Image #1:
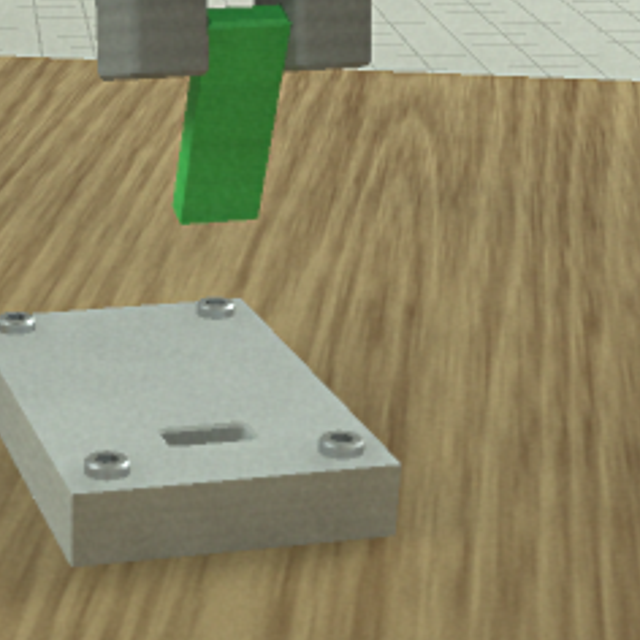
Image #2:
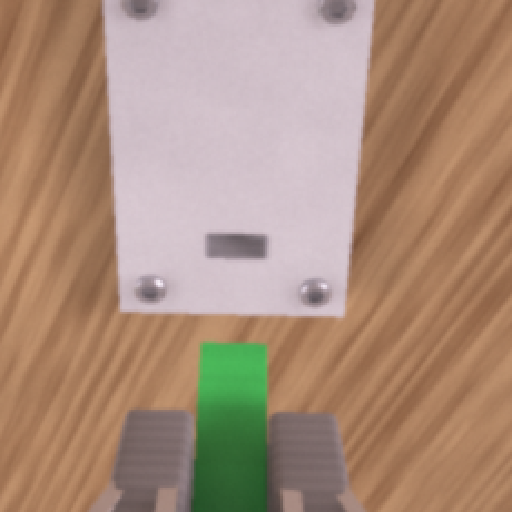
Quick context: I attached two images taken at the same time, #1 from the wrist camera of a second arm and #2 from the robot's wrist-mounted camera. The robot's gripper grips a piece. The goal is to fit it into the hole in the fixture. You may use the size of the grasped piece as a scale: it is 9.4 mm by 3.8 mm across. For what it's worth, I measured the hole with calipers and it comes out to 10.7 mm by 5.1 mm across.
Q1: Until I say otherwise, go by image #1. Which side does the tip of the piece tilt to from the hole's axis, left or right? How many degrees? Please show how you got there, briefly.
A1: Tip at (214,215)
20 mm back along its center line: (238,61)
If it were straight, that would be at (221,38)
The difference has a component of 17.4 px right
At about 9.15 px/mm, that's 17.4 / 9.15 = 1.9 mm
Its rear end leans asin(1.9 / 20) = 5° that way, so its tip points left
Final answer: Left, 5°

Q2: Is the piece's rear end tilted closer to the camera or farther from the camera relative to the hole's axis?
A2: Closer

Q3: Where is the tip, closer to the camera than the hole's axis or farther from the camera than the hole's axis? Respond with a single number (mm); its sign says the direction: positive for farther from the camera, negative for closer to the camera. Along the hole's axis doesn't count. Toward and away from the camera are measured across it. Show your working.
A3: Image #1: tip at (214,215), hole at (207,434)
Image #2: tip at (233,347), hole at (236,248)
Let g be the gap along the axis, d the offset away from image #1's camera, and s the offset to the right in image #1
s ≈ -0.2 mm
In image #1 it looks 25.2 mm out along the axis: 0.93 g + 0.37 d = 25.2
In image #2 it looks 14.3 mm out along the axis: 0.55 g - 0.8 d + 0.25 s = 14.3
Solving: g = 26.9 mm, d = 0.5 mm
Final answer: 0.5

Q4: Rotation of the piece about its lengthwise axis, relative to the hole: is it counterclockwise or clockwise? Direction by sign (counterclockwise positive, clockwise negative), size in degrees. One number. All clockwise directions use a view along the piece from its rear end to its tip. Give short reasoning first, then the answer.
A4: Across its tip, its midline runs from (177,217) to (251,212)
Matched to the hole, that would run from (177,217) to (251,212)
So it's rolled about 0°
Final answer: 0
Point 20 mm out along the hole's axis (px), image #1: (214,274)
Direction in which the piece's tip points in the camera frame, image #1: [-0.06, 0.69, 0.72]
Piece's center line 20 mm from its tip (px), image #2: (230,483)
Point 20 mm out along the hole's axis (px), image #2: (234,321)
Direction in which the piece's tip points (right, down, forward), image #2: [0.02, -0.75, 0.66]
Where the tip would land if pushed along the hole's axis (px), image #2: (236,244)
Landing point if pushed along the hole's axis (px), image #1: (206,431)
